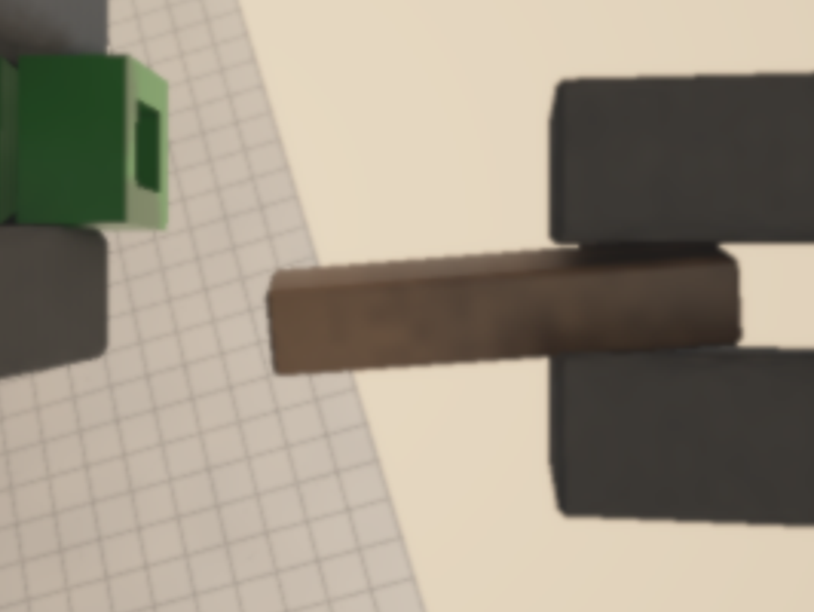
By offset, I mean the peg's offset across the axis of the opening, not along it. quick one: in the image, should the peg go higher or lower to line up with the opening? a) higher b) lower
a
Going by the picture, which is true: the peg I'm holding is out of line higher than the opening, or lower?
lower
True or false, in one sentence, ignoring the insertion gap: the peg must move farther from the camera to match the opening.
True, it must move farther from the camera.
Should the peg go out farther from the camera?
Yes
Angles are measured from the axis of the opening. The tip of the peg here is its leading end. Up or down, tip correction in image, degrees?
Up 5°
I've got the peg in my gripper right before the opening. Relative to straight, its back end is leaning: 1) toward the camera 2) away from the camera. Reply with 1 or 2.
2
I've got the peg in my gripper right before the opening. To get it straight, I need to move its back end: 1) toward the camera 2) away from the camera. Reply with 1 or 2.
1
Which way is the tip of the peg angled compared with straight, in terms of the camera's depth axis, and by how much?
Toward the camera, 3°
